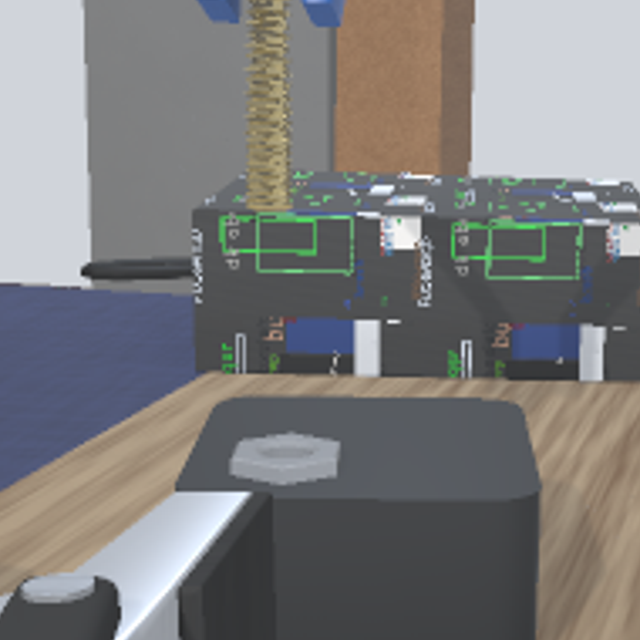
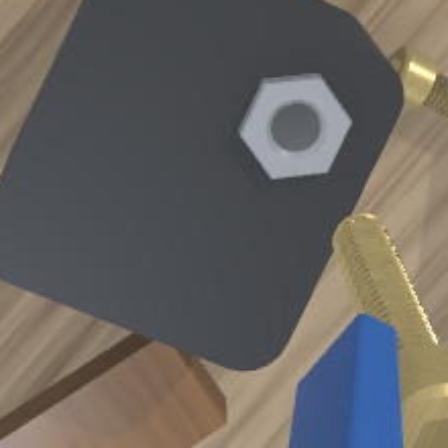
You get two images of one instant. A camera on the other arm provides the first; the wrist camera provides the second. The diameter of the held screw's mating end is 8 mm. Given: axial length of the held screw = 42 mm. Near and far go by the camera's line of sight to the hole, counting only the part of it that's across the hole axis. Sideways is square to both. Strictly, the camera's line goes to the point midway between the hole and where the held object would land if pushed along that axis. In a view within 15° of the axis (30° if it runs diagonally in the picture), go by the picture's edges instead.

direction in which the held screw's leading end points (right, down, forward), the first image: [-0.04, 0.98, 0.22]
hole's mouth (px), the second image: (296, 129)
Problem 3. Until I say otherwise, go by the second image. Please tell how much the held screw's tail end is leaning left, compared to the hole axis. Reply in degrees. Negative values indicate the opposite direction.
0
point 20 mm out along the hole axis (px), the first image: (286, 338)
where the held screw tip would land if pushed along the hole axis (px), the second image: (314, 125)
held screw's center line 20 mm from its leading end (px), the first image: (268, 87)
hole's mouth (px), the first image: (287, 449)
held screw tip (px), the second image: (360, 238)
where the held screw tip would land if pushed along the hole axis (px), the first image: (270, 452)
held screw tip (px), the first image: (269, 207)
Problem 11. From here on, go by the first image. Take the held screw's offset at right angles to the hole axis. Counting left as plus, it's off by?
2.9 mm
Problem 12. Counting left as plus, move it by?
-2.9 mm
